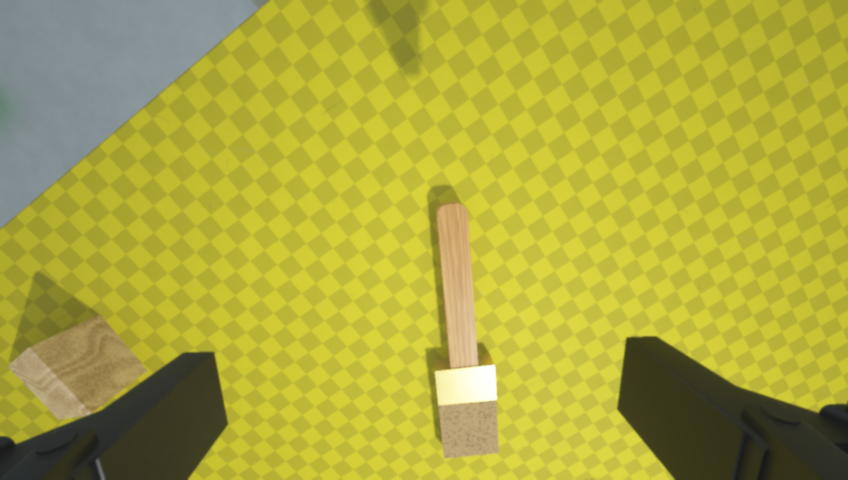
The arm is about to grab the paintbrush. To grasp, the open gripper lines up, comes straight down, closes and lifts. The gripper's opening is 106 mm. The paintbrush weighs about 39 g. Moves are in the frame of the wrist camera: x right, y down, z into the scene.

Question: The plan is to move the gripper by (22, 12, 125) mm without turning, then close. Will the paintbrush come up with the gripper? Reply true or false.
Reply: true

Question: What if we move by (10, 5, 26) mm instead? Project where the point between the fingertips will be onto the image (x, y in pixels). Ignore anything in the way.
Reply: (453, 362)

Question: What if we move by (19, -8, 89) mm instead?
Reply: (458, 293)
